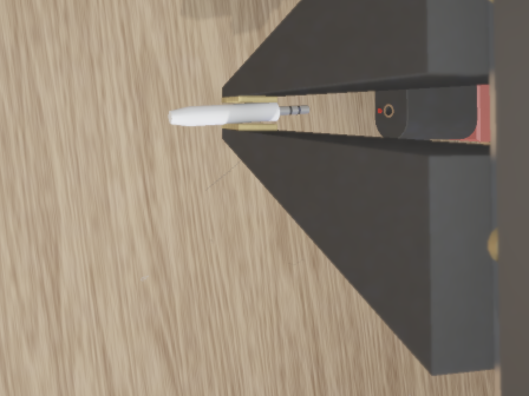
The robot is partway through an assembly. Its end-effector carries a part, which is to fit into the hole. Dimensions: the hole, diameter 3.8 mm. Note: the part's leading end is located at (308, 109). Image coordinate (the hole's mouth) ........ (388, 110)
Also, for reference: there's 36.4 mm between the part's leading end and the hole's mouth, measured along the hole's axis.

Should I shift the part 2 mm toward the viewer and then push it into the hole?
No. Swing the part's rear end 3° toward the top of the picture and 4° toward the viewer, pivoting on its tip. Then make that move, and slide it straight in.
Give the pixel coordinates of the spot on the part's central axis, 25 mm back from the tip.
(248, 112)
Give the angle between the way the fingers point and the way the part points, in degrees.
86
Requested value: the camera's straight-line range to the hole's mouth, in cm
22.6 cm
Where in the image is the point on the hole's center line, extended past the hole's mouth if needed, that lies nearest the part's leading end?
(311, 110)
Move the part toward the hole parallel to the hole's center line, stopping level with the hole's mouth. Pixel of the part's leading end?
(384, 110)
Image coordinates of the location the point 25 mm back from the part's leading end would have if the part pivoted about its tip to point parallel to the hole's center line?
(250, 108)
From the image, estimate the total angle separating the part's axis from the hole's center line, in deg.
5
